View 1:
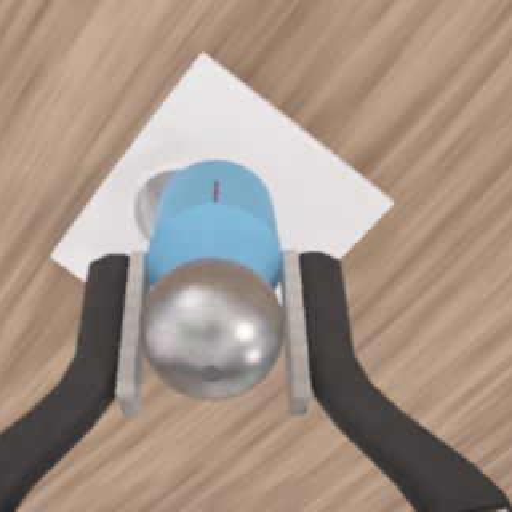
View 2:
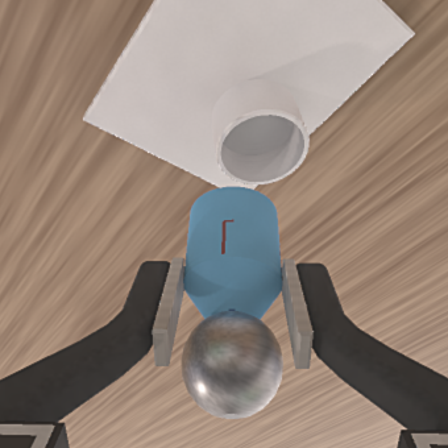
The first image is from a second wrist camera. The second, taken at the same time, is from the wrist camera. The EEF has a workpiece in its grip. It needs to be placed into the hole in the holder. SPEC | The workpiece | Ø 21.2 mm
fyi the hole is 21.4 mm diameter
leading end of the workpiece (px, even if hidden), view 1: [215, 213]
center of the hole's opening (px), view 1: [183, 215]
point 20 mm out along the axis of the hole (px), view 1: [163, 263]
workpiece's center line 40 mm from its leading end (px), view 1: [211, 343]
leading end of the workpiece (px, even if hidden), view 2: [233, 215]
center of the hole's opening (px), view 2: [262, 150]
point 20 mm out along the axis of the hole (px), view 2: [277, 206]
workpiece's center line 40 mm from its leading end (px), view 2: [231, 380]
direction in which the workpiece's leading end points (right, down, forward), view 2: [0.02, -0.74, 0.67]
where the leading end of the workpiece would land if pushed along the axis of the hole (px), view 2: [227, 177]
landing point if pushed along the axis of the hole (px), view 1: [225, 182]
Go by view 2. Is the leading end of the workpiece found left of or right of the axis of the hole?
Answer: left
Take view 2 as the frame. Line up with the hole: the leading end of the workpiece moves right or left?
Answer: right
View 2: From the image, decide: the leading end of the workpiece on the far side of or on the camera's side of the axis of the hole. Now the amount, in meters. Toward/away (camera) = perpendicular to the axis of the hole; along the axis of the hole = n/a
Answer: far side, 0.0063 m
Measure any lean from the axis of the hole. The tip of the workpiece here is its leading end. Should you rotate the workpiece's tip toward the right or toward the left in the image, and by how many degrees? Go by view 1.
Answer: Toward the right, 6°
